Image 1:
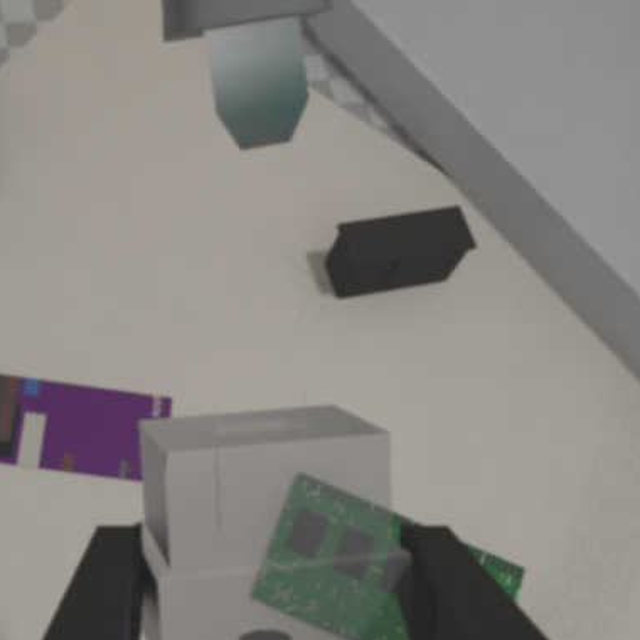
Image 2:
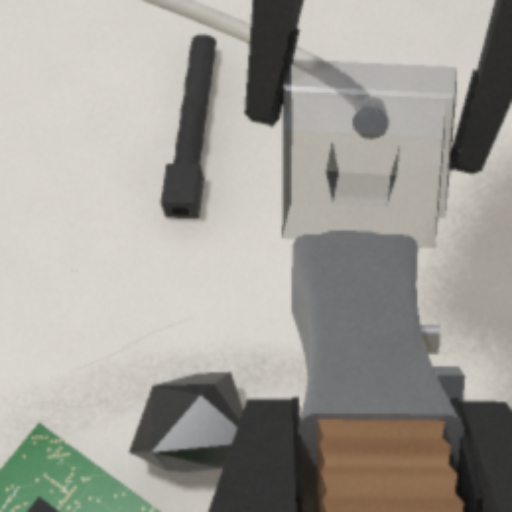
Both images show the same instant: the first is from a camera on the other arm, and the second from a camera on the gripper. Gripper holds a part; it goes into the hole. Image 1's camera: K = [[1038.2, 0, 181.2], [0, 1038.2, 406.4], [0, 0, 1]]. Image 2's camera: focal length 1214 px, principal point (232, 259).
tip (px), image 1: (262, 146)
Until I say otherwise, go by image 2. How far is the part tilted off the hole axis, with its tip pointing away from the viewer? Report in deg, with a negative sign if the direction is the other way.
5
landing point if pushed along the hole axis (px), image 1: (273, 440)
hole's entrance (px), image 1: (256, 426)
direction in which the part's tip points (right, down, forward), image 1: [0.16, 0.95, 0.27]
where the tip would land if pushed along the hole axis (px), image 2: (364, 142)
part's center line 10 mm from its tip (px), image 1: (247, 35)
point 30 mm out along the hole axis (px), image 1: (245, 135)
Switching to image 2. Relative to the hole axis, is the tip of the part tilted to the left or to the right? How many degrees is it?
left, 7°
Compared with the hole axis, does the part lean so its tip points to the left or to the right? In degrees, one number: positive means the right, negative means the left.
-7
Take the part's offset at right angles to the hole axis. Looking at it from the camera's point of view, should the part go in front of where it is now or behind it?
behind
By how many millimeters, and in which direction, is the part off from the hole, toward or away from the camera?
8 mm toward the camera
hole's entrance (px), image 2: (360, 189)
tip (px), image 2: (348, 239)
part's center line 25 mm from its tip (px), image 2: (361, 340)
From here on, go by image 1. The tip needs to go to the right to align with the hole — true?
no
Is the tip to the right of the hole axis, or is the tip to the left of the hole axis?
right
